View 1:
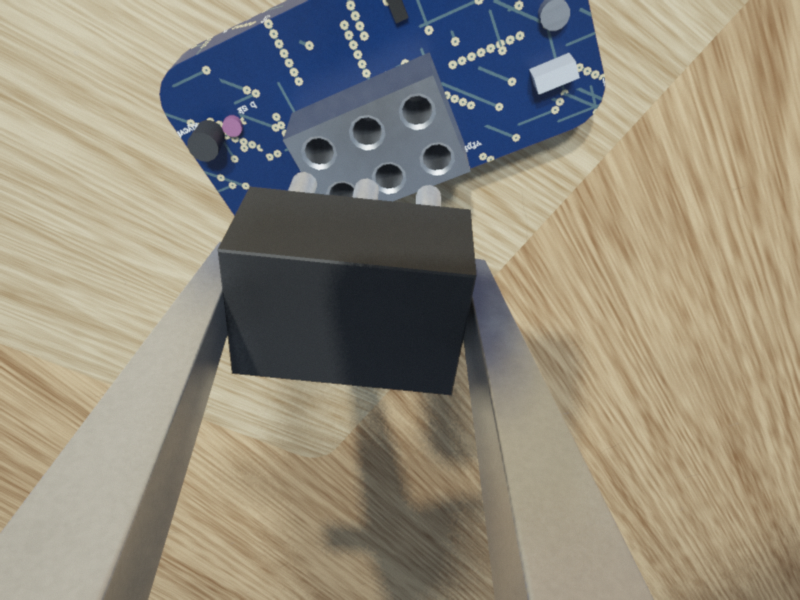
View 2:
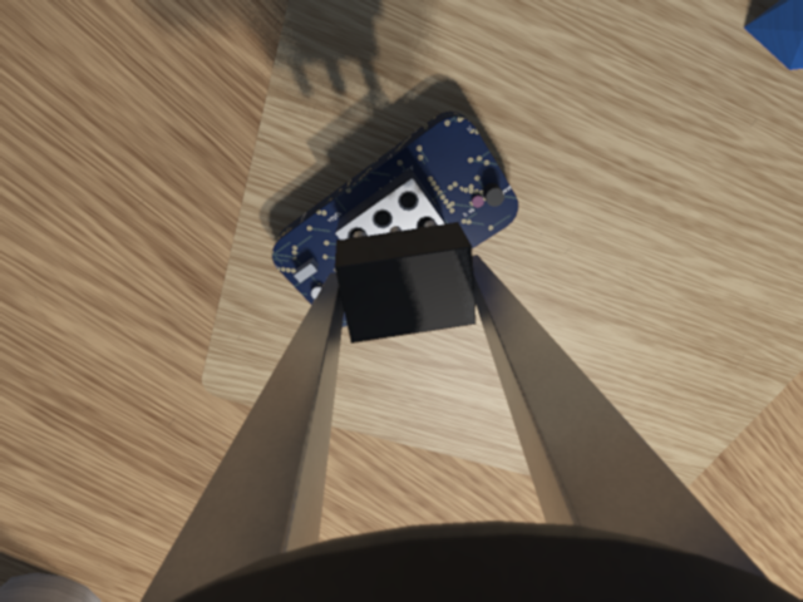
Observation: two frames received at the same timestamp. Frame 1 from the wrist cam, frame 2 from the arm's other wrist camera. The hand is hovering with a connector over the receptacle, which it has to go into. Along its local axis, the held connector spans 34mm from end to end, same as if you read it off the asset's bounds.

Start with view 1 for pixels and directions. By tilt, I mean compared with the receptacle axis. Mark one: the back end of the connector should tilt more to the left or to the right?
right

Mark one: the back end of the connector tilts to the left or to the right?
left

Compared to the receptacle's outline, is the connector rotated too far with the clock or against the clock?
with

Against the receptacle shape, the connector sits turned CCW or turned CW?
CW

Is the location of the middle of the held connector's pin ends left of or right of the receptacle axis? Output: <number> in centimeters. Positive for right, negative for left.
-0.2

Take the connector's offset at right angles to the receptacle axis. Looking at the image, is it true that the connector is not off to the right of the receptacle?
Yes
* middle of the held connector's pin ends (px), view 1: (365, 216)
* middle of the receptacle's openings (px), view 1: (378, 156)
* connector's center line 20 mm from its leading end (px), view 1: (354, 275)
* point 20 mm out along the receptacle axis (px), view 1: (376, 199)
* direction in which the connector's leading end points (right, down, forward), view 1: [0.05, -0.61, 0.79]
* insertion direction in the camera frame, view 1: [-0.01, -0.62, 0.78]
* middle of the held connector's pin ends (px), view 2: (398, 248)
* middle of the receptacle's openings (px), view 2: (391, 230)
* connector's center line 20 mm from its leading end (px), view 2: (403, 274)
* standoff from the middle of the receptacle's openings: 2.3 cm
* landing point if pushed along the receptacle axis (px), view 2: (396, 224)
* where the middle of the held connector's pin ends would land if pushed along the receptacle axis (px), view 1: (368, 164)
